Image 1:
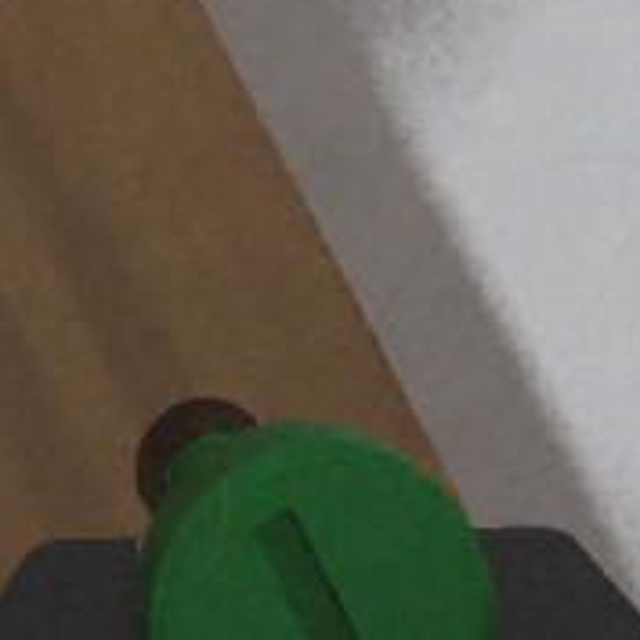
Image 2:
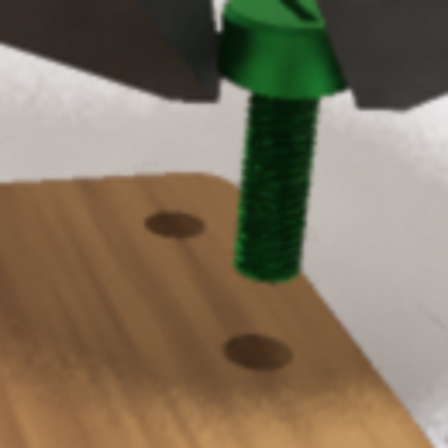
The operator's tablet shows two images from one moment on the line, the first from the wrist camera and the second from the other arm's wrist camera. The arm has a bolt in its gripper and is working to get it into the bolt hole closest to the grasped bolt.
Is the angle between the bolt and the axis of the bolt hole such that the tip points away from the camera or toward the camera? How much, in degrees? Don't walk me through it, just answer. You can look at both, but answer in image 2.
0.0 degrees
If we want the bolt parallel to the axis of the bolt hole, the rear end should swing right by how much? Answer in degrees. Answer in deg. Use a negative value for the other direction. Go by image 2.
0.0
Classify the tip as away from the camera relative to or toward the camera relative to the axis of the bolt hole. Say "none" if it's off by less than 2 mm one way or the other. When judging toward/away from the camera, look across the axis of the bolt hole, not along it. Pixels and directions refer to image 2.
none
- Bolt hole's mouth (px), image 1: (204, 470)
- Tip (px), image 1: (229, 503)
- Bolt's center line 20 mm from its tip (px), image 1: (285, 574)
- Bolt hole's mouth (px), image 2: (257, 352)
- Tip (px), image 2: (266, 268)
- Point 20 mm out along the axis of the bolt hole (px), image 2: (273, 199)
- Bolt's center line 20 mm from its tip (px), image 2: (283, 108)
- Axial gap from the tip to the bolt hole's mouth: 11.2 mm
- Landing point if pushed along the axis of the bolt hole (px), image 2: (257, 352)
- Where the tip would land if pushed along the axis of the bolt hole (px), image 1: (204, 471)
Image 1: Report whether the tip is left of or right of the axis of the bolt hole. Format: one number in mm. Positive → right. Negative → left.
0.0
